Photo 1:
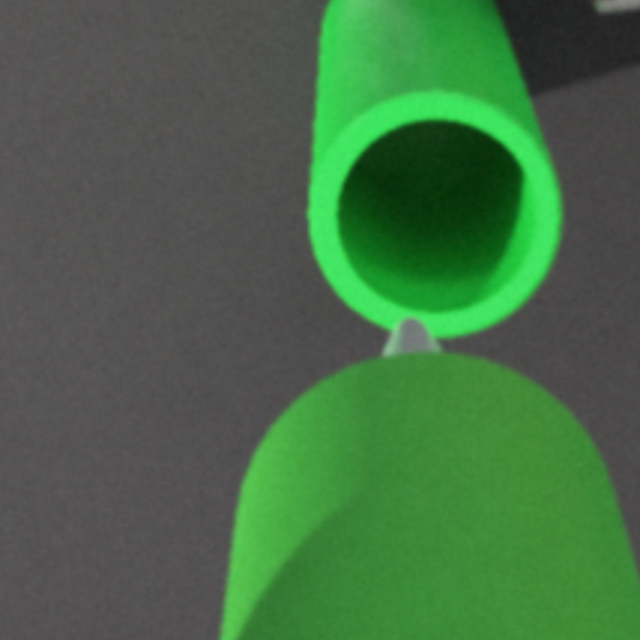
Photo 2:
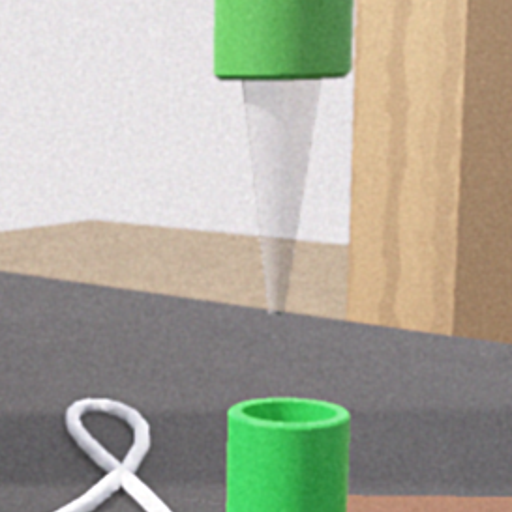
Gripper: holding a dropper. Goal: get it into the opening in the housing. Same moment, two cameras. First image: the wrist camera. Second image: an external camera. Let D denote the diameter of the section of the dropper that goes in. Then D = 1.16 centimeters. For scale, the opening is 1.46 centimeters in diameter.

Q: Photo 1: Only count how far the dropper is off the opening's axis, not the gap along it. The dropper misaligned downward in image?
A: Yes

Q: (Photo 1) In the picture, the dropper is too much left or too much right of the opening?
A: Too much left
